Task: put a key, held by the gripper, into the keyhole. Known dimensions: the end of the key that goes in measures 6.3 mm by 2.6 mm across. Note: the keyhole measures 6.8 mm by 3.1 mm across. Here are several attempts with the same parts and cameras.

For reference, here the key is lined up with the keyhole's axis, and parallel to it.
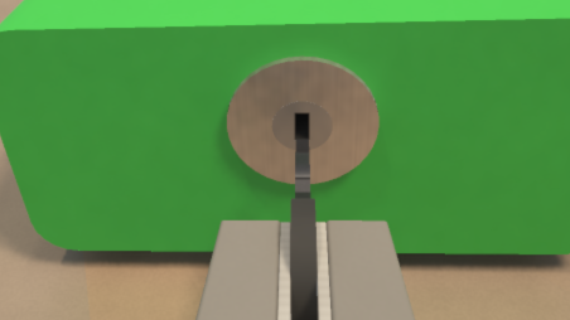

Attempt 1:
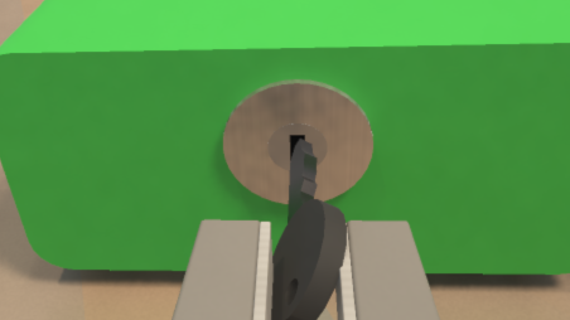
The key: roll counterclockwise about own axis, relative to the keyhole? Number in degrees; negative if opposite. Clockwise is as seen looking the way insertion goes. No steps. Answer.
-29

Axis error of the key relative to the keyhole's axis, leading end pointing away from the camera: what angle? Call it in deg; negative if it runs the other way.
0

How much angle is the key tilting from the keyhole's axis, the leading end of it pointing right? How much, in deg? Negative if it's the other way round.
1

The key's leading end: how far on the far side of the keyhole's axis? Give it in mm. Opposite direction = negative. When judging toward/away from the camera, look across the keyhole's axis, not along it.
-4.1

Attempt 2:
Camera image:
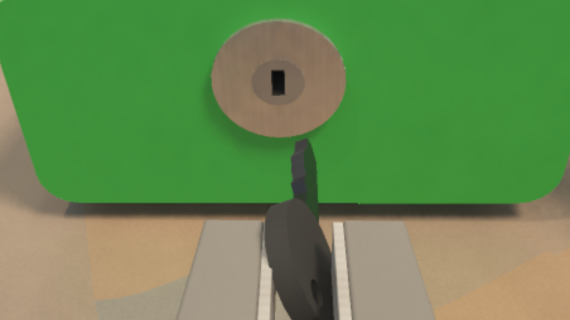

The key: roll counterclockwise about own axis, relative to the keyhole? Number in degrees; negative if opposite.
25

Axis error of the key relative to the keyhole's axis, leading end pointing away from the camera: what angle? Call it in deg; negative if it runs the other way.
0

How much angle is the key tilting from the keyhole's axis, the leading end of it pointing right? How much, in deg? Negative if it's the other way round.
0

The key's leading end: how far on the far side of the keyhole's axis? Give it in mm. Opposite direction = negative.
-0.2

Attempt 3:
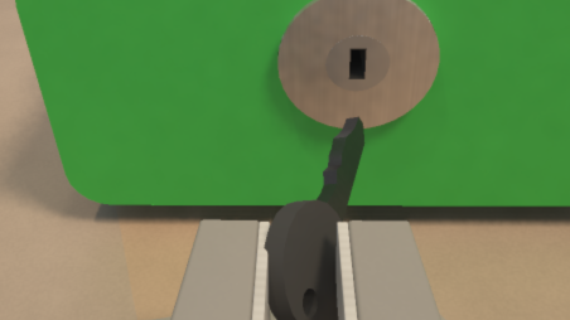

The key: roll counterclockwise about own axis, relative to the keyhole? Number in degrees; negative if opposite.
27

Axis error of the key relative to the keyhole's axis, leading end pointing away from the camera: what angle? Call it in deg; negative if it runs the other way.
-11

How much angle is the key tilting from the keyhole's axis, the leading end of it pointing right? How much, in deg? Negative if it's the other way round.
19

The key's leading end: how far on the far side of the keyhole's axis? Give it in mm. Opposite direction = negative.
6.4

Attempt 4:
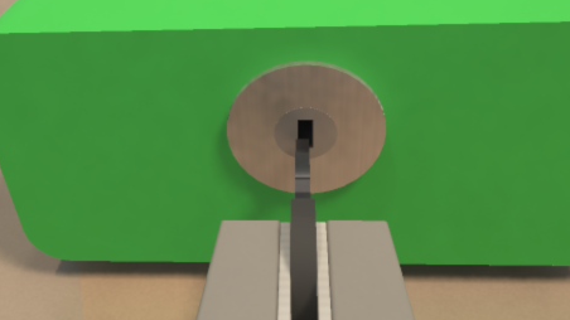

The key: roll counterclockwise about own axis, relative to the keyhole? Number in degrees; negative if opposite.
0

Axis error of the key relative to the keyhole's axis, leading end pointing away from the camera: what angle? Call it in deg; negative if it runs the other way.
0

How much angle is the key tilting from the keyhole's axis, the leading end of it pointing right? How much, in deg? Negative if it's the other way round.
0

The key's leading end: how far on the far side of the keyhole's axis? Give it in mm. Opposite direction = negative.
1.7

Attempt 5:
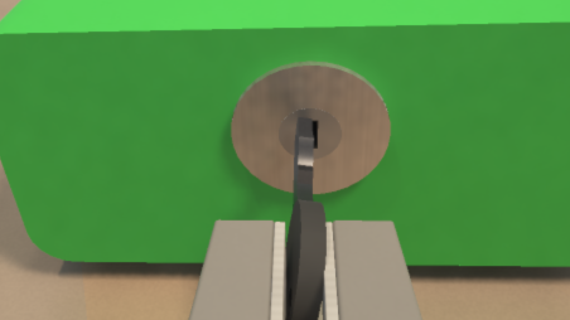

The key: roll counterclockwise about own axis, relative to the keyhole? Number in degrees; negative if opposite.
-10

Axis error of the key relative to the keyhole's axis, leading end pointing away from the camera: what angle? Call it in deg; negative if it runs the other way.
-12

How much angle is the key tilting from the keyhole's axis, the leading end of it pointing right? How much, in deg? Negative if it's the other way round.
1

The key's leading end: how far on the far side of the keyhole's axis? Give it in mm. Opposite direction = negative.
-4.0

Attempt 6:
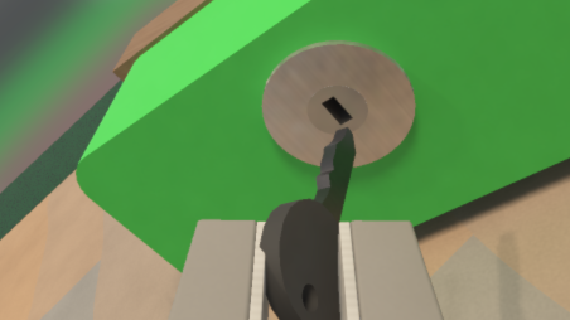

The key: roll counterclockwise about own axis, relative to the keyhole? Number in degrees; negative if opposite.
-6

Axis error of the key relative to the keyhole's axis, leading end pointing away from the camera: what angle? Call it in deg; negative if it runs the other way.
-5

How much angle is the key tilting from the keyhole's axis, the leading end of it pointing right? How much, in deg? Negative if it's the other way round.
11

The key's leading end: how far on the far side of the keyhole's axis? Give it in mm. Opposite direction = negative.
-1.1

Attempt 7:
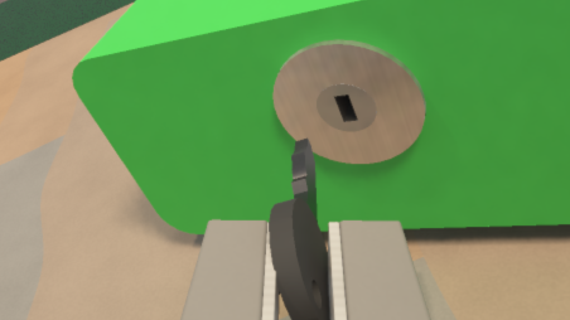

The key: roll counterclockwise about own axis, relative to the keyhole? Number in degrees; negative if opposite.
1

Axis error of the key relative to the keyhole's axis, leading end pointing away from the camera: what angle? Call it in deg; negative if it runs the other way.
9

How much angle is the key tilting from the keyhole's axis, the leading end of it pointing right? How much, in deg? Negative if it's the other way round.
-12

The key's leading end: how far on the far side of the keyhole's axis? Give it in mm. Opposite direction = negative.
3.4
